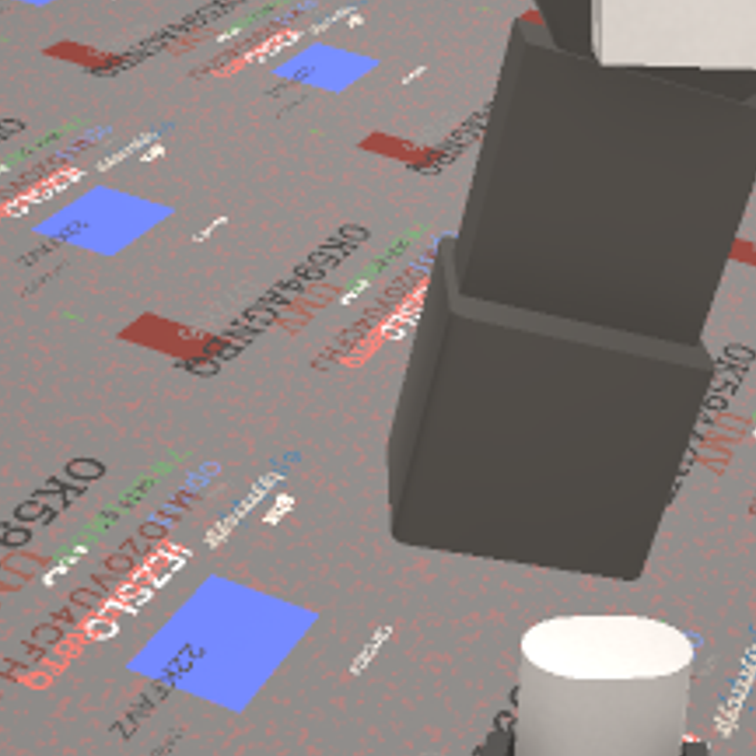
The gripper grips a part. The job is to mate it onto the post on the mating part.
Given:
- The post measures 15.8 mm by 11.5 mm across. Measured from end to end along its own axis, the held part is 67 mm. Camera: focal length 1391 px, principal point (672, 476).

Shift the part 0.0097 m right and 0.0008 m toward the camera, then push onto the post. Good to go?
No. Swing the part's rear end 12° left and 5° away from the camera, pivoting on its leading end. Then make that move, and push it straight on.

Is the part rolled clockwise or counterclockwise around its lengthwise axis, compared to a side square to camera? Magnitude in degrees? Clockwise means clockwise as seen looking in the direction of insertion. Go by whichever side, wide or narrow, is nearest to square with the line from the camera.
Counterclockwise, 14°
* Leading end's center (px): (509, 511)
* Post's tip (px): (607, 646)
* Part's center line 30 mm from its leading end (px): (606, 193)
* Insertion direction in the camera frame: [-0.10, 0.92, 0.37]
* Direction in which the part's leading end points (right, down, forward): [-0.31, 0.85, 0.42]
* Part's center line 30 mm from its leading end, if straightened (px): (530, 171)
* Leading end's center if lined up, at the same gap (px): (619, 523)
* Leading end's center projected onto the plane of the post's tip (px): (502, 634)
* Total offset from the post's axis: 0.0097 m
